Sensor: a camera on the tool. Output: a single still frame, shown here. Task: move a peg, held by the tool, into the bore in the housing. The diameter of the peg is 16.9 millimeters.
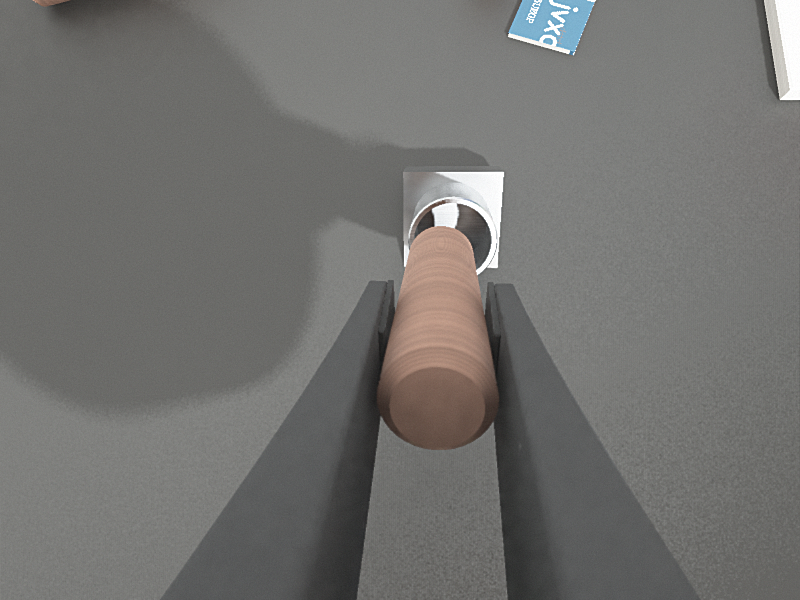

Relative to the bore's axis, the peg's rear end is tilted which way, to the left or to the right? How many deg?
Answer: 0°
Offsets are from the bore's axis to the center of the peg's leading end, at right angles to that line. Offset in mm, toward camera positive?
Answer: -3.2 mm
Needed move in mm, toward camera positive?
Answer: 3.2 mm
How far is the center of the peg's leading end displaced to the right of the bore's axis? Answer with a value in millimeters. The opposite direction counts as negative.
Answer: -3.1
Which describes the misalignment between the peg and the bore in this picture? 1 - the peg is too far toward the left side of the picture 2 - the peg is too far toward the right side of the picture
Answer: 1
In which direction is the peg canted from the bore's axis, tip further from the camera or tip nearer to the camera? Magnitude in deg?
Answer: 0°
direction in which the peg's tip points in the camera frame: [0.09, -0.39, 0.92]
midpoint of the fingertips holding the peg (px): (439, 312)
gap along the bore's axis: 1.4 mm
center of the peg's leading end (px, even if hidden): (441, 255)
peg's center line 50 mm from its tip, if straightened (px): (438, 338)
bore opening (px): (452, 241)
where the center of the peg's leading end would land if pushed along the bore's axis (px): (441, 253)
